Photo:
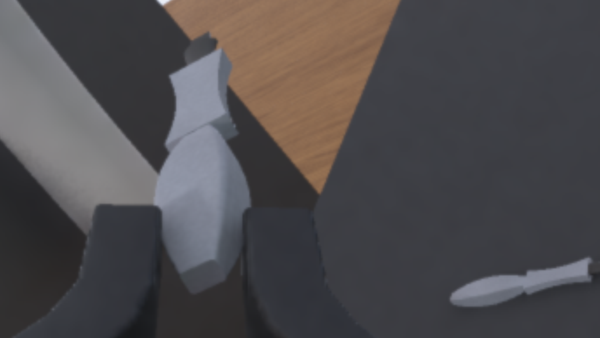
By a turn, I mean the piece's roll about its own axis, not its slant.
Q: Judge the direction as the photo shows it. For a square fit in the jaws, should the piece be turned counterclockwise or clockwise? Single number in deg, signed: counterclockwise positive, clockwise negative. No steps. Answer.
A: -30.3

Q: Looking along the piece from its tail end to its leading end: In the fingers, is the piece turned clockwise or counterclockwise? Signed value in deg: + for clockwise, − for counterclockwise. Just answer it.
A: -30.3

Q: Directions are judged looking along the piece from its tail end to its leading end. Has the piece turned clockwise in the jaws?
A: no

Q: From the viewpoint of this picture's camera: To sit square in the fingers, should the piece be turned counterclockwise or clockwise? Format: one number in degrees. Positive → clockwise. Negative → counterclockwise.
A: 30.3
